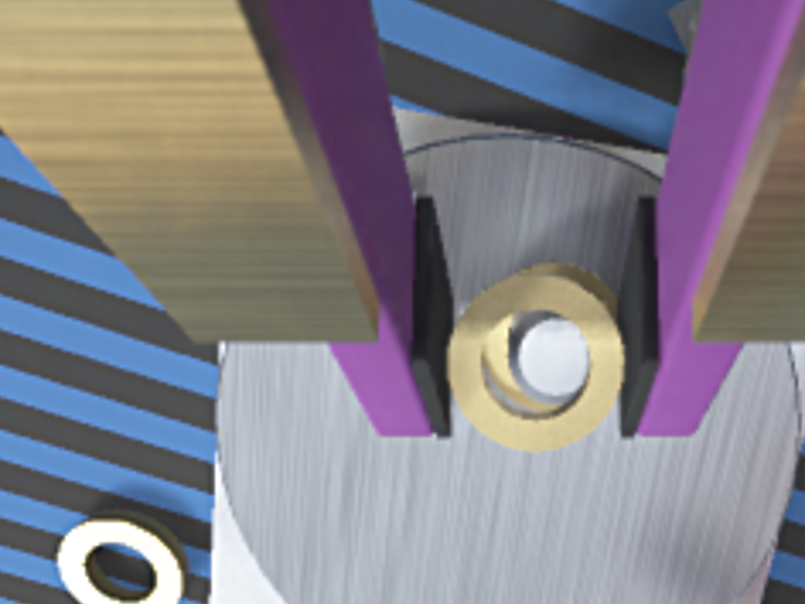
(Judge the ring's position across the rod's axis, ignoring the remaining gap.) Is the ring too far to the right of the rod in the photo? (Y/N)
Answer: N

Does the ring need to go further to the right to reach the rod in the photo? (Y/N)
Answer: Y

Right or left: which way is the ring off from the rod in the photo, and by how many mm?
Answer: Left, 3.4 mm
